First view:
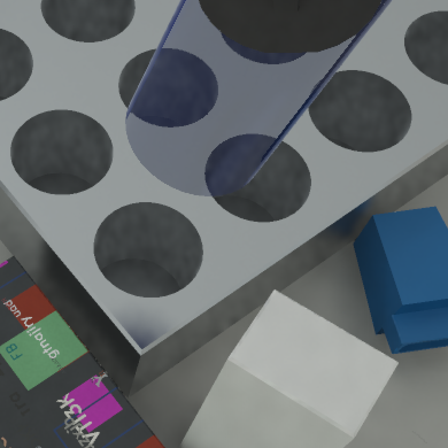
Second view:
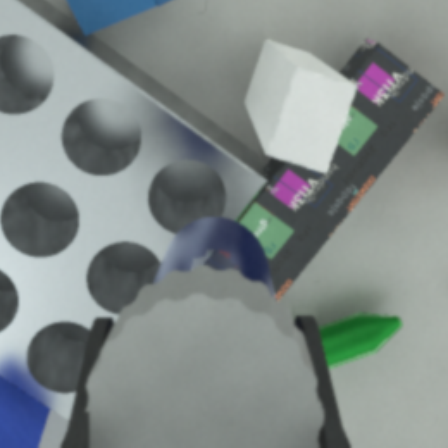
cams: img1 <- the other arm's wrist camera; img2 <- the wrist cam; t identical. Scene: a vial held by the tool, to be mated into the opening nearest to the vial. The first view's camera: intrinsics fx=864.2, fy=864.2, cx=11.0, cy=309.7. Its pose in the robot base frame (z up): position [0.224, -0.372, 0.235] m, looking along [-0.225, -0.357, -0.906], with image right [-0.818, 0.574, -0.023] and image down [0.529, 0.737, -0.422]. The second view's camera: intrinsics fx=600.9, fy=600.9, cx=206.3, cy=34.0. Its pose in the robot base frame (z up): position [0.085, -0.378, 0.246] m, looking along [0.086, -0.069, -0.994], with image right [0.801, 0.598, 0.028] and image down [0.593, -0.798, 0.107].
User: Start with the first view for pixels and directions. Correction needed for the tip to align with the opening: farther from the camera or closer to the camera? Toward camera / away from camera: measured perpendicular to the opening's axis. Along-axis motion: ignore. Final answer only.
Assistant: farther

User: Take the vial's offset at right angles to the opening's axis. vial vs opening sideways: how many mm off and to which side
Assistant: 3.4 mm, right

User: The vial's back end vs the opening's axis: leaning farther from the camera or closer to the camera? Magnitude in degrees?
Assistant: 4 deg farther

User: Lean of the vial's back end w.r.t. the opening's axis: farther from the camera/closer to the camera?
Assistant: farther
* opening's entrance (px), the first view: [148, 248]
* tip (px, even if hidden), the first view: [192, 137]
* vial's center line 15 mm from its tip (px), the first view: [223, 88]
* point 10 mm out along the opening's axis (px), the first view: [152, 229]
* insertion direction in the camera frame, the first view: [0.02, 0.42, 0.91]
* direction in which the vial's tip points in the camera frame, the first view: [-0.19, 0.42, 0.89]
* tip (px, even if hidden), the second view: [215, 270]
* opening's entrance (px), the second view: [187, 197]
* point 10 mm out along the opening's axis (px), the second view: [187, 208]
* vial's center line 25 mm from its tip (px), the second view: [212, 303]
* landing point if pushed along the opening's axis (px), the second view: [208, 188]
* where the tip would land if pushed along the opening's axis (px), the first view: [154, 277]

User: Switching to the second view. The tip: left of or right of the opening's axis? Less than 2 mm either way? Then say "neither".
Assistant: right
